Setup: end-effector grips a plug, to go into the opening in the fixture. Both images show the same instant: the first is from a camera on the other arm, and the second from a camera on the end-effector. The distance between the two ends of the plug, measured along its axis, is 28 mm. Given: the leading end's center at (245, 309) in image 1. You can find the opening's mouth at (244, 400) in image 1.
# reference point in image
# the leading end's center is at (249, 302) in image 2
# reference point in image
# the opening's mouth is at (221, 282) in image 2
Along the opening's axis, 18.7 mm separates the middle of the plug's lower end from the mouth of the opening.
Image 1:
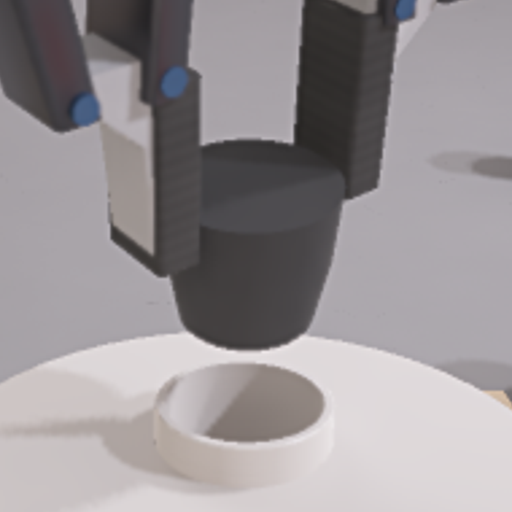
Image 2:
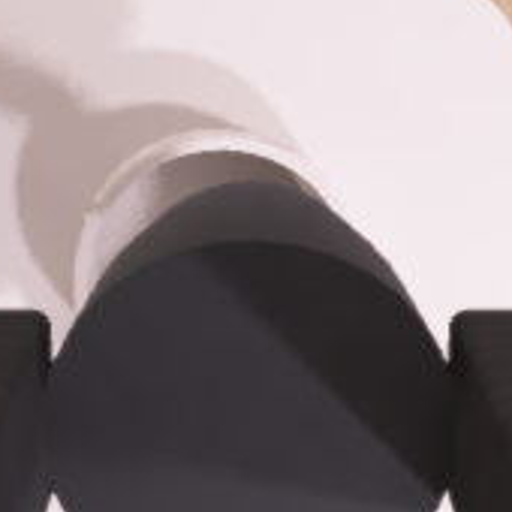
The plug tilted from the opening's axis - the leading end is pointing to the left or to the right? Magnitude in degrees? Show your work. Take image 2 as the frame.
Leading end at (249, 302)
20 mm back along its center line: (249, 392)
If it were straight, that would be at (274, 356)
The difference has a component of 24.4 px to the left
At about 11.72 px/mm, that's 24.4 / 11.72 = 2.1 mm
Its back end leans asin(2.1 / 20) = 6° that way, so its leading end points to the right
So: 6° right
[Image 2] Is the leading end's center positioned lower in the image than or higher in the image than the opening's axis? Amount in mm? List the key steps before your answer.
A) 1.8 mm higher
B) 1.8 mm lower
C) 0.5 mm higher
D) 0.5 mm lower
Leading end at (249, 302), opening at (221, 282)
Gap along the axis ≈ 18.7 mm
Pushed straight in, it lands at (233, 267)
Its miss has a component of 14.8 px toward the top of the picture
Scale that way ≈ 8.17 px/mm
Offset = 14.8 / 8.17 = 1.8 mm
So: A
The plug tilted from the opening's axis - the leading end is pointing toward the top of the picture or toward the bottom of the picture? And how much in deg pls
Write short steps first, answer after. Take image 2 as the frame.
Leading end at (249, 302)
20 mm back along its center line: (249, 392)
If it were straight, that would be at (274, 356)
The difference has a component of 37.0 px toward the bottom of the picture
At about 11.38 px/mm, that's 37.0 / 11.38 = 3.3 mm
Its back end leans asin(3.3 / 20) = 9° that way, so its leading end points toward the top of the picture
So: 9° up
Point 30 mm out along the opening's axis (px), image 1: (246, 259)
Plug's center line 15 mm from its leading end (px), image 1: (248, 243)
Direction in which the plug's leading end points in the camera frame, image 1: [0.03, 0.77, 0.64]
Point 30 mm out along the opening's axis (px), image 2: (246, 350)
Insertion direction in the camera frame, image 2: [-0.11, -0.16, 0.98]
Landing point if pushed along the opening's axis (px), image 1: (244, 394)
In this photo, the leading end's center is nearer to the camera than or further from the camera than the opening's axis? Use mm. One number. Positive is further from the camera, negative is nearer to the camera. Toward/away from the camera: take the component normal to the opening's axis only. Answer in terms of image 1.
2.3
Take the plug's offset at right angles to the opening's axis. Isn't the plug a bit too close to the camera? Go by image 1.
No
